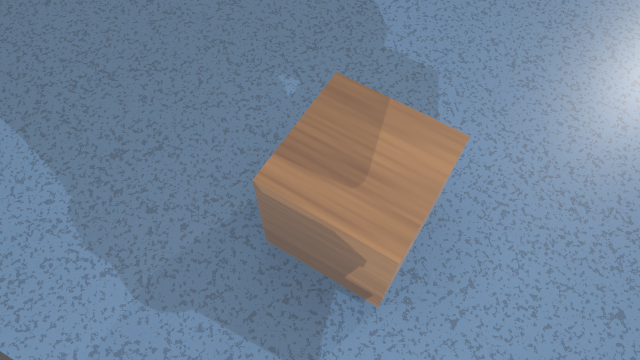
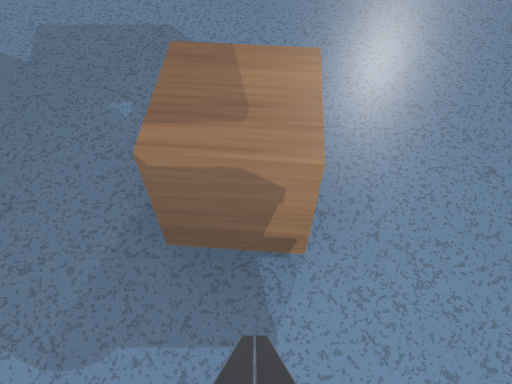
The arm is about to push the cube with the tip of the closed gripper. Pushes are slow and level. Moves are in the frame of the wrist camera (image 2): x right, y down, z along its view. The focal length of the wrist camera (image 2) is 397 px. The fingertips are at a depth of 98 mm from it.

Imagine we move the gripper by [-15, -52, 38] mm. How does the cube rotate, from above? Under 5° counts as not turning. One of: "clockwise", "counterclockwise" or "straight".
clockwise

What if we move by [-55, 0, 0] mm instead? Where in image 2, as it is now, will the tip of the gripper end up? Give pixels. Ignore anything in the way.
[31, 364]

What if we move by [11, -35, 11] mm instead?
[296, 218]
